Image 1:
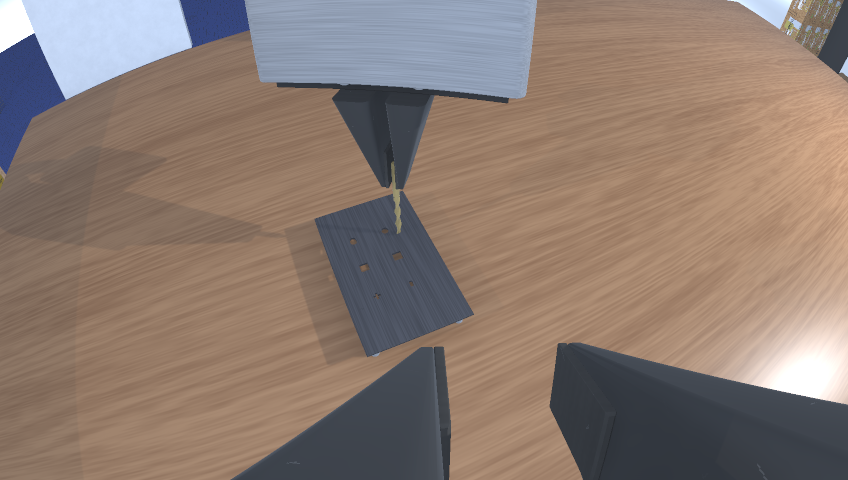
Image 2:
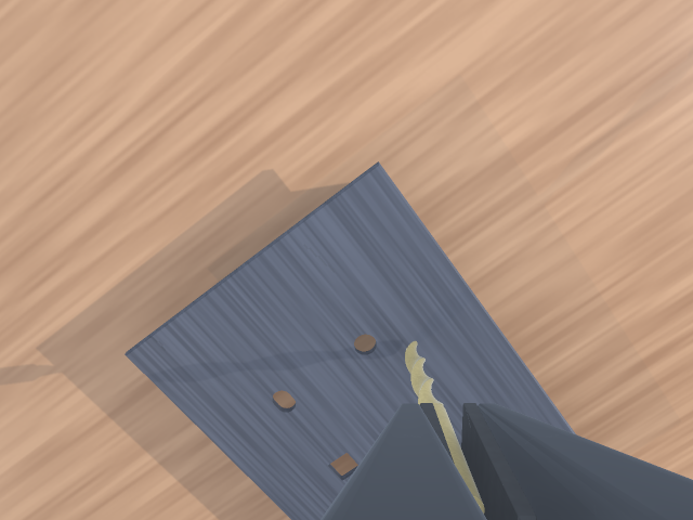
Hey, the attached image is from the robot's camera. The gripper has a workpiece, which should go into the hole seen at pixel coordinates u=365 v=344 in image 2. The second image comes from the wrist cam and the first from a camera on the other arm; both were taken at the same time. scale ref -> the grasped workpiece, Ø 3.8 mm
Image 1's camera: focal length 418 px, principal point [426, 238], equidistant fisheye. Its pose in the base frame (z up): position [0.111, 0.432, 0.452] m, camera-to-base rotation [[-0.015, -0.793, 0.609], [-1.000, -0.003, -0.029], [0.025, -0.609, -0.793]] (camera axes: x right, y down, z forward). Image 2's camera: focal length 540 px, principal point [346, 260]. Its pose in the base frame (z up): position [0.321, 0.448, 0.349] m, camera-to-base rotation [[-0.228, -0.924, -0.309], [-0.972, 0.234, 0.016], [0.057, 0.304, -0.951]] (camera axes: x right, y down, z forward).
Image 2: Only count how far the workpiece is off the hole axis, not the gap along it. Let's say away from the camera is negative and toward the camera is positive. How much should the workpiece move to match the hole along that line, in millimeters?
+2.8 mm
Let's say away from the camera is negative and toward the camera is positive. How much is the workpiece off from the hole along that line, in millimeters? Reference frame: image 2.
-2.8 mm
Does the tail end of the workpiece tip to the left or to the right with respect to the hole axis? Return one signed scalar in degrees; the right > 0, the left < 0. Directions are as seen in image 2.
-1.2
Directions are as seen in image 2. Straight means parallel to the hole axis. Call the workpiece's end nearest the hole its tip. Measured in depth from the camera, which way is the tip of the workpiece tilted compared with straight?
Away from the camera
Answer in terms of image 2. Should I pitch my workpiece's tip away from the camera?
No.
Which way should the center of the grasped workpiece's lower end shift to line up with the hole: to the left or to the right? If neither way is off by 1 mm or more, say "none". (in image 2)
left
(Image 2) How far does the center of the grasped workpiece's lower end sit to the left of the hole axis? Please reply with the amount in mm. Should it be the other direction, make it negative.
-8.5
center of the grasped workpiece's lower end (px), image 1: [398, 232]
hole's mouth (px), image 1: [384, 230]
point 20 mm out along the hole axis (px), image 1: [383, 208]
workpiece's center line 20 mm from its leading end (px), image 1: [397, 206]
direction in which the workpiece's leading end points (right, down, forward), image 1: [0.00, 0.71, 0.70]
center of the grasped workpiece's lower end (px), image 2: [411, 348]
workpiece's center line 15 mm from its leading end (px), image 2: [421, 379]
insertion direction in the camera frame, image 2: [-0.06, -0.30, 0.95]
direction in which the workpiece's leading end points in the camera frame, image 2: [0.00, -0.18, 0.98]
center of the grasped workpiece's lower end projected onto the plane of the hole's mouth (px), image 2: [409, 345]
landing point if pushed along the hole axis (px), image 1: [398, 233]
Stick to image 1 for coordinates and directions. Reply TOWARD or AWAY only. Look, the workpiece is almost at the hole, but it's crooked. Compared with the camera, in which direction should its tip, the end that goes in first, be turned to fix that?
AWAY
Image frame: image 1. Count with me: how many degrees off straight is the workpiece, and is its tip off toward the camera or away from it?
8.0 degrees, toward the camera.
